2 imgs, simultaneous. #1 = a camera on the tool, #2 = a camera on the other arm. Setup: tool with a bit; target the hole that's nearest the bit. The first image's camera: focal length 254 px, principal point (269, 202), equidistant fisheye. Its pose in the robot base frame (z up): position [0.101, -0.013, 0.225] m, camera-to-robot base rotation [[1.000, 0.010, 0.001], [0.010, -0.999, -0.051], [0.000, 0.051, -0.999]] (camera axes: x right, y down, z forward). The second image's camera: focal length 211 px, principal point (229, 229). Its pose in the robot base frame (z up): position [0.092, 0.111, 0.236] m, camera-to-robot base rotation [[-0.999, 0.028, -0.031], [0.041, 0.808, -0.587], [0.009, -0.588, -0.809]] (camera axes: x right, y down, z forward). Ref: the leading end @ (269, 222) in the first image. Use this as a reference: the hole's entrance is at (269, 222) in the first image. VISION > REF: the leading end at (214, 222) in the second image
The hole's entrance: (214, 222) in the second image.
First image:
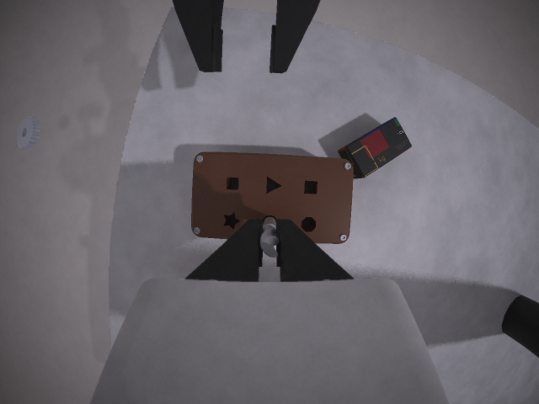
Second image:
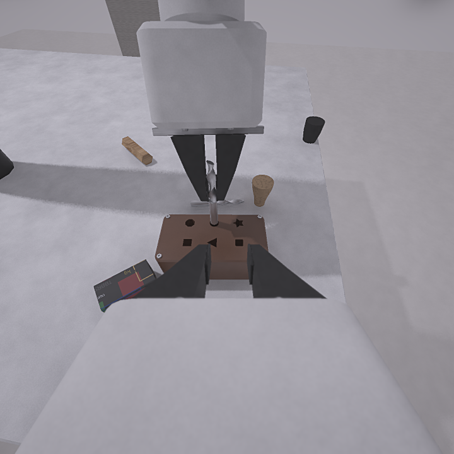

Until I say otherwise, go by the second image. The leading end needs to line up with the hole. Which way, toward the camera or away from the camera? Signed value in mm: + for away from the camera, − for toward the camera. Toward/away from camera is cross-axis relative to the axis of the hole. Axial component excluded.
0.3
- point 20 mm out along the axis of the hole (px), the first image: (269, 227)
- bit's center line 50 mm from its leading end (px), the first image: (269, 235)
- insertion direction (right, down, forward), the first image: [0.00, -0.05, 1.00]
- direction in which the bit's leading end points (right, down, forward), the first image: [0.01, -0.05, 1.00]
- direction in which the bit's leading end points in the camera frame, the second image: [-0.01, 0.59, 0.81]
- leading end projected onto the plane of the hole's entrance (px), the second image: (214, 223)
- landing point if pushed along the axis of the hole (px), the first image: (269, 222)
